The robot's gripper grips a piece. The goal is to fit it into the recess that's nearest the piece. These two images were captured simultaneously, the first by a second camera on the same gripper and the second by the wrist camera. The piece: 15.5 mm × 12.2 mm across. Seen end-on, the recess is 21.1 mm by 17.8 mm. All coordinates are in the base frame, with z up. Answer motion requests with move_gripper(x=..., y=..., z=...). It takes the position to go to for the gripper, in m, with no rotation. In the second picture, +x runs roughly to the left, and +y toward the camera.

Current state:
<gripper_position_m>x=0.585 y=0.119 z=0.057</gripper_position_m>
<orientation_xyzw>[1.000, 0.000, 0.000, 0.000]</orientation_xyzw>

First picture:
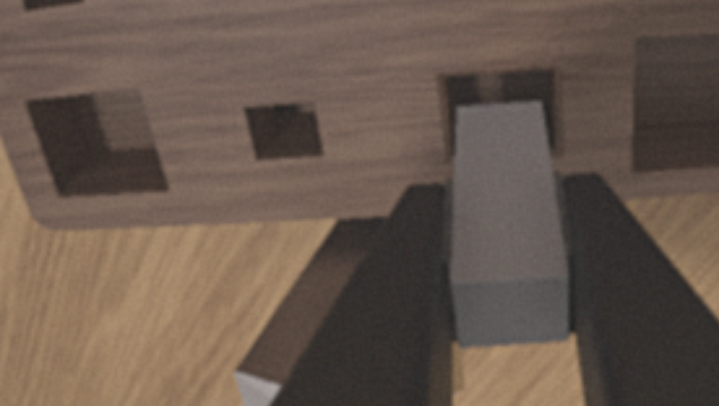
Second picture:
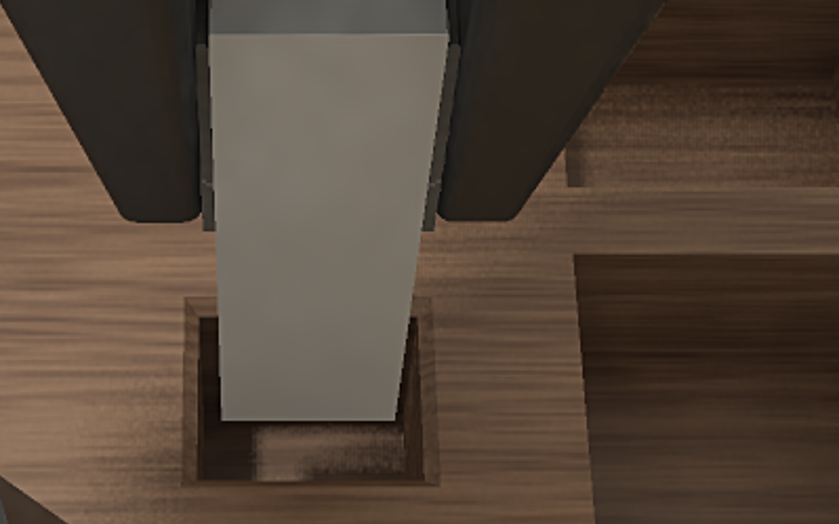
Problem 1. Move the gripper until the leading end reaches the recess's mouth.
move_gripper(x=0.585, y=0.119, z=0.052)
